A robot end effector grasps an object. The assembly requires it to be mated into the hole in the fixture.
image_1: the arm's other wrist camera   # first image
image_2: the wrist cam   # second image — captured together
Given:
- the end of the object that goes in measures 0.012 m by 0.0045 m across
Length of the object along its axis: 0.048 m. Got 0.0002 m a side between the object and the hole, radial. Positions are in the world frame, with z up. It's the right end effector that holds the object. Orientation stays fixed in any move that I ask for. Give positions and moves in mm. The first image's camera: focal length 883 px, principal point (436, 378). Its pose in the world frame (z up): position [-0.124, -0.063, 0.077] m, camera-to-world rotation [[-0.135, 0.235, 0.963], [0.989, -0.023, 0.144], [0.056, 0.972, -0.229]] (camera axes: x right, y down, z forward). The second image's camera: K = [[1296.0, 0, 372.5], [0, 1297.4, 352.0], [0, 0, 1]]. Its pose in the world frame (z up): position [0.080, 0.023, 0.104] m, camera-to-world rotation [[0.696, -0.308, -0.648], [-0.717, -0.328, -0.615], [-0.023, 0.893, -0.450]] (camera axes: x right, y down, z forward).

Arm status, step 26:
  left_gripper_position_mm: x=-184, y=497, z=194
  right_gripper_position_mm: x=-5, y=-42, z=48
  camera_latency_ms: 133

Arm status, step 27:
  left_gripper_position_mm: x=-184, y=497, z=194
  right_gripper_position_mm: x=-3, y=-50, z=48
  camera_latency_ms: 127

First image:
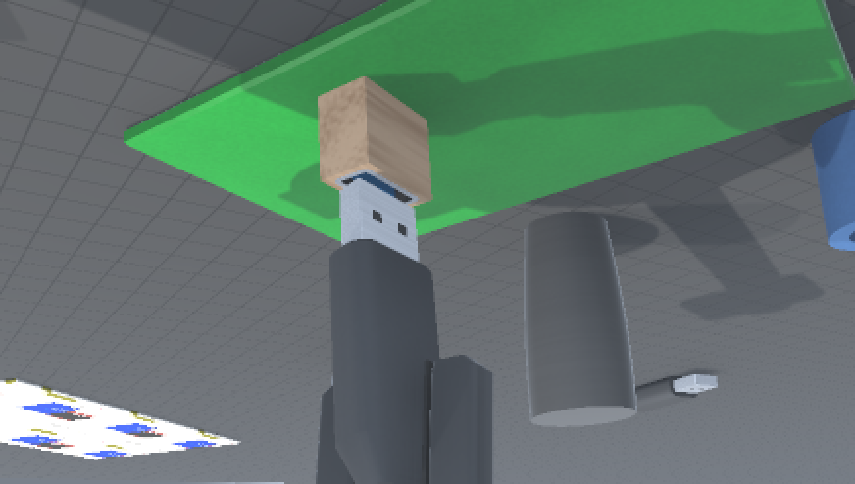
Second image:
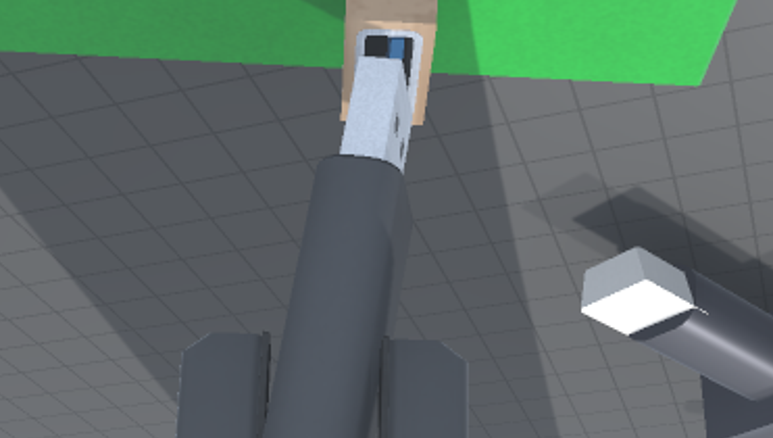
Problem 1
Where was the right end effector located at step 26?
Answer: x=-5, y=-42, z=48
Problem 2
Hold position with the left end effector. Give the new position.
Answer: x=-184, y=497, z=194
